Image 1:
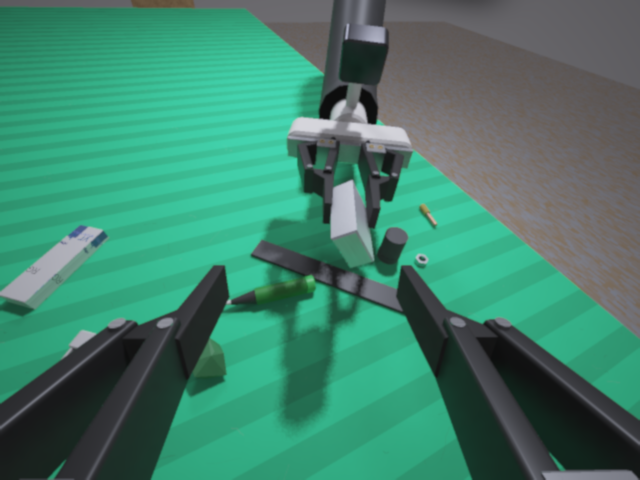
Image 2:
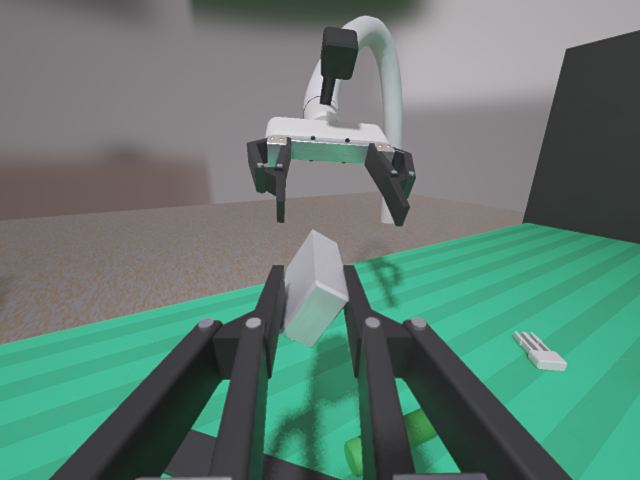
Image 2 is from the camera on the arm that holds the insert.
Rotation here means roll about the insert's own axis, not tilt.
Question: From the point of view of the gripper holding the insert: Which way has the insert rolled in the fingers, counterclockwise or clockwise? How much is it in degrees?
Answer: Clockwise, 32°
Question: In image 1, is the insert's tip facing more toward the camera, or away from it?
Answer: Toward
